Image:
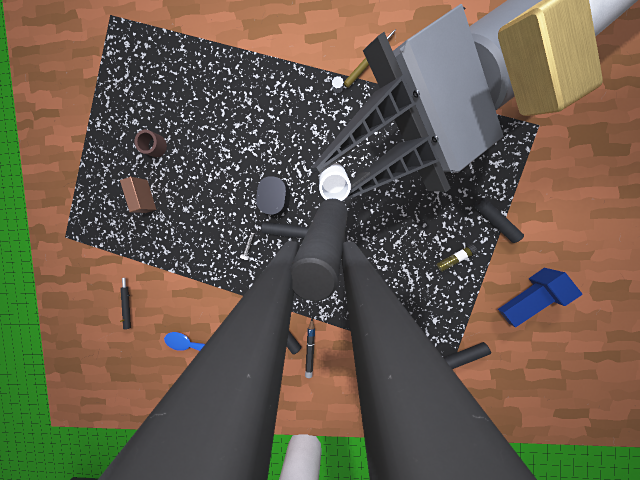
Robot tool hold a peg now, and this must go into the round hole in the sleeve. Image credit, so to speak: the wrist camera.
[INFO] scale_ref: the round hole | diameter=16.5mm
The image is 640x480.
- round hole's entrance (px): [335, 187]
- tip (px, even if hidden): [333, 212]
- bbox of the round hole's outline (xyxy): [322, 174, 347, 200]
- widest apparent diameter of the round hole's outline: 26 px
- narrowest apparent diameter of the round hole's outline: 25 px
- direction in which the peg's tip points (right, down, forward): [0.14, -0.41, 0.90]
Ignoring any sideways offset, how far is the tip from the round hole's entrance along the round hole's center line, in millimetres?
Can't tell exactly when looking along the axis: roughly 24 to 42 mm. A look from the side would help.
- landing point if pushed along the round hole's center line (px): [331, 198]
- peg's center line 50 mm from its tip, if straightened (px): [338, 254]
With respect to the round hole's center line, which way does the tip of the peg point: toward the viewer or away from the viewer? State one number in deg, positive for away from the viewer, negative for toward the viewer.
2
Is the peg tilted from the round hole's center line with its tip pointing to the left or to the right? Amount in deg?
right, 8 deg
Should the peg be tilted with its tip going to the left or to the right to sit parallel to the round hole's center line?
left
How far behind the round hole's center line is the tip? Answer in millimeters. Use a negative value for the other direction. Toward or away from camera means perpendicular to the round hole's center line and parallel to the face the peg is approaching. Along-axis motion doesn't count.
6.5
